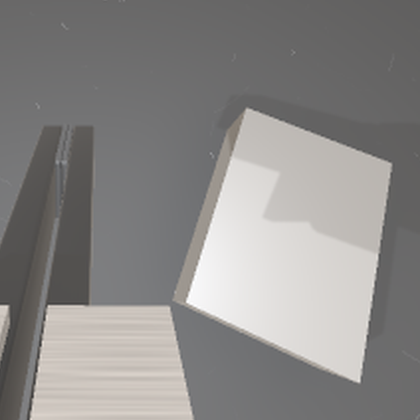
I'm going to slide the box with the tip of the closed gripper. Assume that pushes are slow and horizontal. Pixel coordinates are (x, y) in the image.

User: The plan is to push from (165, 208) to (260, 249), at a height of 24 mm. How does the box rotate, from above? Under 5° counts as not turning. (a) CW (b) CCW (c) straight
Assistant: b

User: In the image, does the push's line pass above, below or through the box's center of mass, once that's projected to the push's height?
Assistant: Below it
